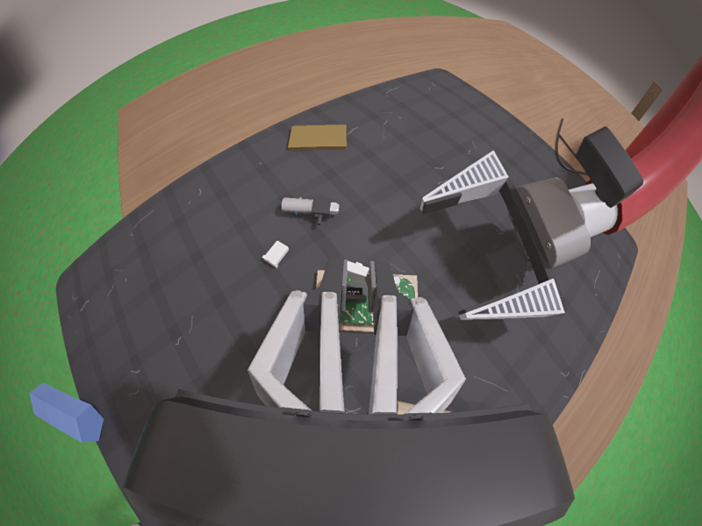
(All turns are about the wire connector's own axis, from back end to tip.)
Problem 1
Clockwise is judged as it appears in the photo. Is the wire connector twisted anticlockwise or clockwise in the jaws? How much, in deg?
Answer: clockwise, 20°

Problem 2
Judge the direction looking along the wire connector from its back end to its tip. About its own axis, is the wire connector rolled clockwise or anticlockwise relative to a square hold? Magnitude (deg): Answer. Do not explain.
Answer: clockwise, 20°

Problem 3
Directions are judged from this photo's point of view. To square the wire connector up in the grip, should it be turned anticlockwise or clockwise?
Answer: anticlockwise
